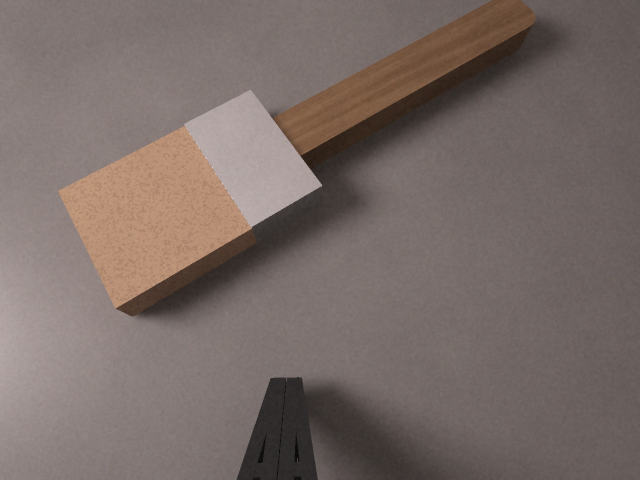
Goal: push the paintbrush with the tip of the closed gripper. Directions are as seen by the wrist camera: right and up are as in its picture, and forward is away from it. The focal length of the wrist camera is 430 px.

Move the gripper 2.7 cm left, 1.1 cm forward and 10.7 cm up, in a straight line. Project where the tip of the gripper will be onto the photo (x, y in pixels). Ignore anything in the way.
(201, 29)

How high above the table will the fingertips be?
3.4 cm

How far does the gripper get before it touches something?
All the way
